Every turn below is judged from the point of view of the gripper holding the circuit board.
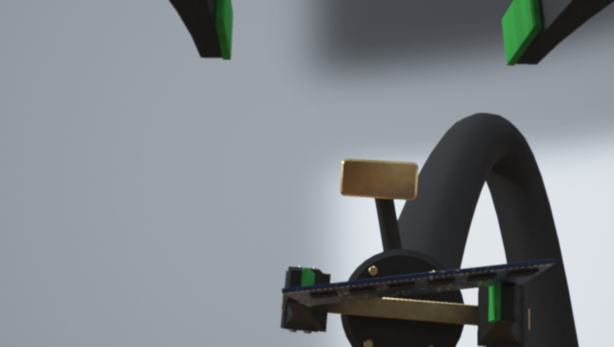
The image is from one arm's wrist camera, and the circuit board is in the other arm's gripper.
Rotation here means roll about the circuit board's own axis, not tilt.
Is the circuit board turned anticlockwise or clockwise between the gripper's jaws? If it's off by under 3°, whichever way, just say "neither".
Clockwise

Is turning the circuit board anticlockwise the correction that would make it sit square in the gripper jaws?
Yes
